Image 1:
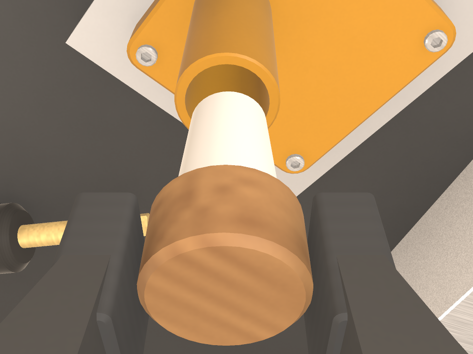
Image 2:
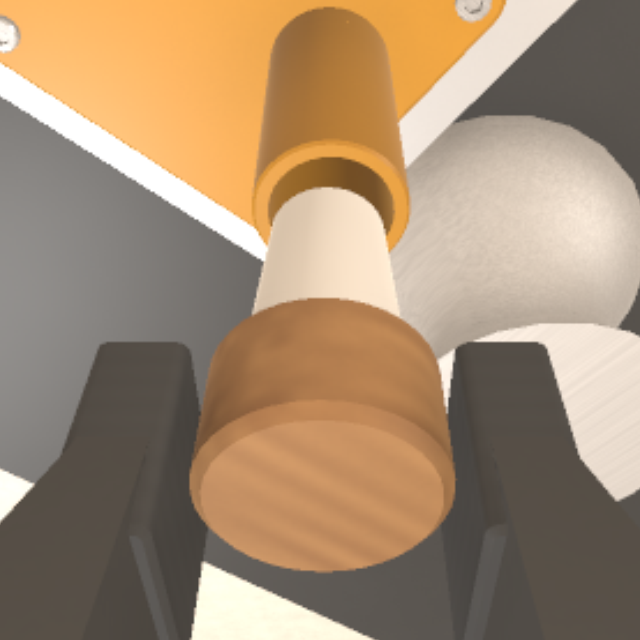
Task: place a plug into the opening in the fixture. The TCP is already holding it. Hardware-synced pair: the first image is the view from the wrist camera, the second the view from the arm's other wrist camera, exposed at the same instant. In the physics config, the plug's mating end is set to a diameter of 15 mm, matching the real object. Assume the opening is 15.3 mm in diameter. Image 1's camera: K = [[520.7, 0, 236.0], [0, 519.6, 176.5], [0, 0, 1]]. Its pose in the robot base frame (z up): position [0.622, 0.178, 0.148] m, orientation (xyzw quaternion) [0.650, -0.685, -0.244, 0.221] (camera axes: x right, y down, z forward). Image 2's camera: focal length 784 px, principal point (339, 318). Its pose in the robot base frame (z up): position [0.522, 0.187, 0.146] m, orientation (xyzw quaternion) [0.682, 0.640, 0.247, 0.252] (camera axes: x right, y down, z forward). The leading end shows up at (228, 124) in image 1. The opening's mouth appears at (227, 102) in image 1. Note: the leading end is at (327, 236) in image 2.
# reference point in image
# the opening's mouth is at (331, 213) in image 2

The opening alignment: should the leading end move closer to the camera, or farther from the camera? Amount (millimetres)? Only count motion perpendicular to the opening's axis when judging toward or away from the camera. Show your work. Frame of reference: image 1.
Image 1: leading end at (228, 124), opening at (227, 102)
Image 2: leading end at (327, 236), opening at (331, 213)
Let g be the gap along the axis, d the offset away from image 1's camera, and s the offset to the right in image 1
s ≈ 0.5 mm
In image 1 it looks 3.6 mm out along the axis: 0.51 g + 0.86 d = 3.6
In image 2 it looks 2.7 mm out along the axis: 0.55 g - 0.83 d - 0.05 s = 2.7
Solving: g = 5.9 mm, d = 0.7 mm
=> 0.7 mm closer

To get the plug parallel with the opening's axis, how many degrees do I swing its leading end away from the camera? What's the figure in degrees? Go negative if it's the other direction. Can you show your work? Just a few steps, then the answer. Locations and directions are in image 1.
Leading end at (228, 124)
30 mm back along its center line: (226, 255)
If it were straight, that would be at (222, 251)
The difference has a component of 3.8 px farther from the camera
At about 5.39 px/mm, that's 3.8 / 5.39 = 0.7 mm
Its rear end leans asin(0.7 / 30) = 1° that way, so its leading end points closer to the camera
=> +1

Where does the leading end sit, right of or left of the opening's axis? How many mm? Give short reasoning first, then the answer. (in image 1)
Leading end at (228, 124), opening at (227, 102)
Gap along the axis ≈ 5.9 mm
Pushed straight in, it lands at (229, 106)
Its miss has a component of 2.5 px right
Scale that way ≈ 5.52 px/mm
Offset = 2.5 / 5.52 = 0.5 mm
=> 0.5 mm right
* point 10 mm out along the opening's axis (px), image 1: (225, 133)
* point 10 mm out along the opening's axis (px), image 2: (331, 263)
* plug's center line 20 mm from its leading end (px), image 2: (325, 355)
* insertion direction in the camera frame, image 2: [-0.01, -0.66, 0.75]
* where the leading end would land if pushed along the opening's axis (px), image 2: (327, 208)

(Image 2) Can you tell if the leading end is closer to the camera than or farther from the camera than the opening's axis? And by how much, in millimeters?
0.7 mm closer

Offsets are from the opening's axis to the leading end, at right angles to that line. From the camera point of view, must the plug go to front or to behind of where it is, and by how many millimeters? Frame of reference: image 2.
To behind, 0.7 mm
